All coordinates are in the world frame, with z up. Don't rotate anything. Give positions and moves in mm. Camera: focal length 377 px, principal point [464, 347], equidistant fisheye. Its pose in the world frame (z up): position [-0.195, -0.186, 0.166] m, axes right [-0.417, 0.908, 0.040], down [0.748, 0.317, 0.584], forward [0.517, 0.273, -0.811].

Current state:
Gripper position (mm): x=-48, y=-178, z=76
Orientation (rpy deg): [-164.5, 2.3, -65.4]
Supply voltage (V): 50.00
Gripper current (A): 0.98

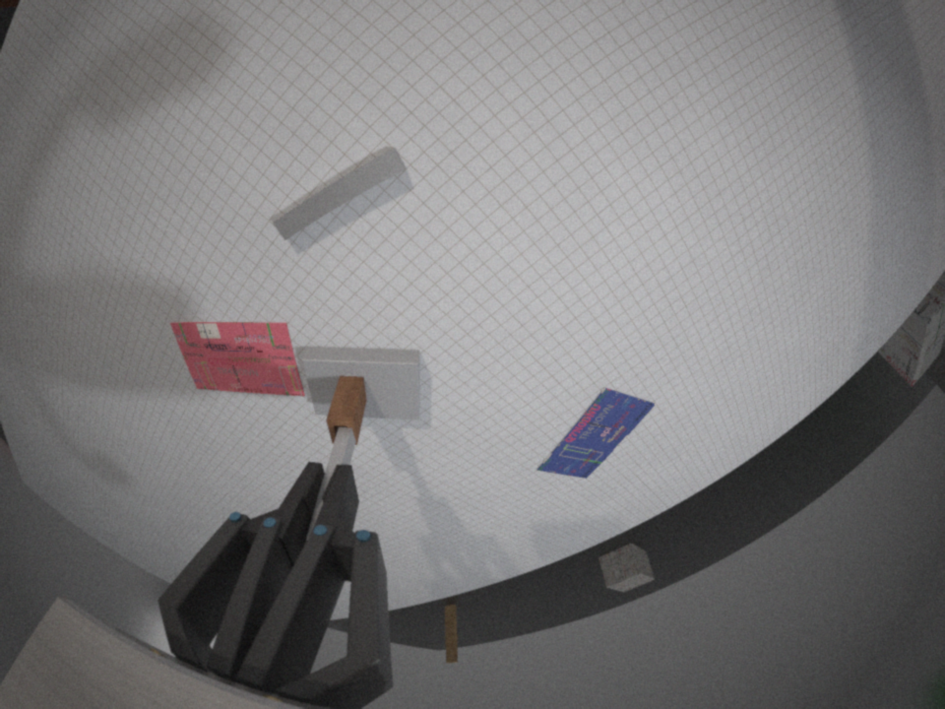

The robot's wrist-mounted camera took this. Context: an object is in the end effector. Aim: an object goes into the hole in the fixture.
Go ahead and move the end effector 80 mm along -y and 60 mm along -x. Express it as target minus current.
x=-60, y=-80, z=0
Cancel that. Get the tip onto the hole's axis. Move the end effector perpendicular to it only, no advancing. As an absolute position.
x=-47, y=-181, z=76
